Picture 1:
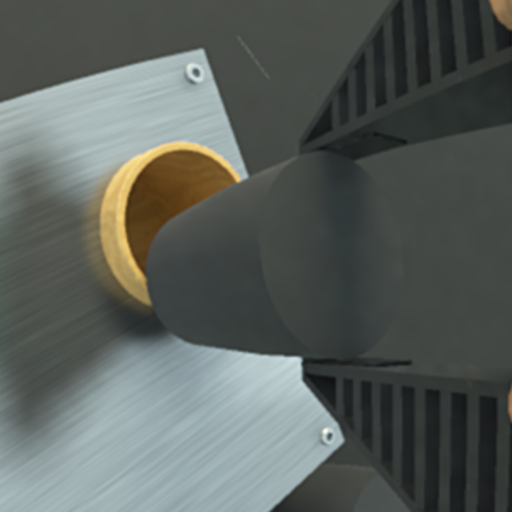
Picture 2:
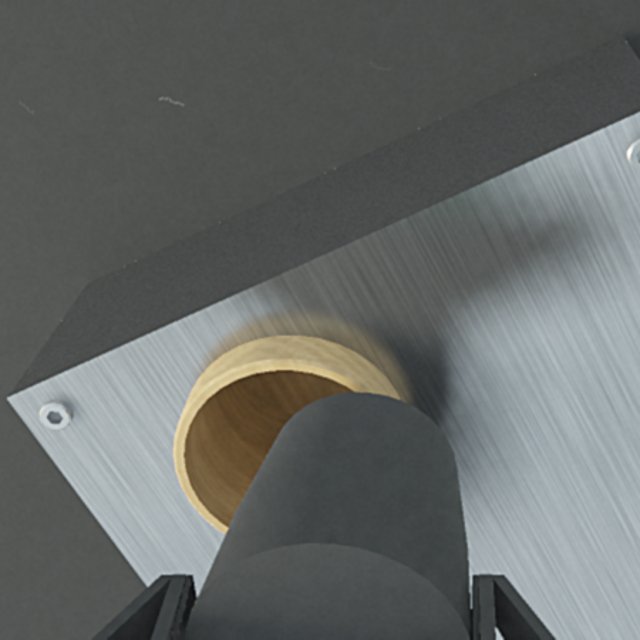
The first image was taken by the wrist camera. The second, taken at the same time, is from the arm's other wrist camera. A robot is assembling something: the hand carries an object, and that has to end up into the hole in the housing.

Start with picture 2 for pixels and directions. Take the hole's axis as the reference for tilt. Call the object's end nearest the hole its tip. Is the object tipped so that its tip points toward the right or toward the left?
Its tip points toward the right.
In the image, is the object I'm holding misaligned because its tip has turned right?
Yes
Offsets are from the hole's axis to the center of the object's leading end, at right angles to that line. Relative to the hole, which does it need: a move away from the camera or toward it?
away
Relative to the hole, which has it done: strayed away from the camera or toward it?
toward
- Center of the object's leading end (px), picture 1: [204, 277]
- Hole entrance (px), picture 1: [192, 224]
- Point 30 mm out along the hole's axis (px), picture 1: [295, 201]
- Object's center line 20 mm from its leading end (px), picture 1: [272, 265]
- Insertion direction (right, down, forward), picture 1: [-0.73, 0.00, 0.68]
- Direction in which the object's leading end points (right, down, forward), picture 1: [-0.73, 0.04, 0.68]
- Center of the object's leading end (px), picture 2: [363, 473]
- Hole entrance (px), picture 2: [290, 462]
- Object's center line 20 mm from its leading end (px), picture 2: [346, 567]
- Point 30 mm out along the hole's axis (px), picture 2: [257, 607]
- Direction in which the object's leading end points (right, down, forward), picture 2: [0.04, -0.38, 0.92]
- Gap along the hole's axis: 3.5 mm
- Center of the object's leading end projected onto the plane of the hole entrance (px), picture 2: [365, 458]
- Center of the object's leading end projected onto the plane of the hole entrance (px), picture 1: [194, 278]
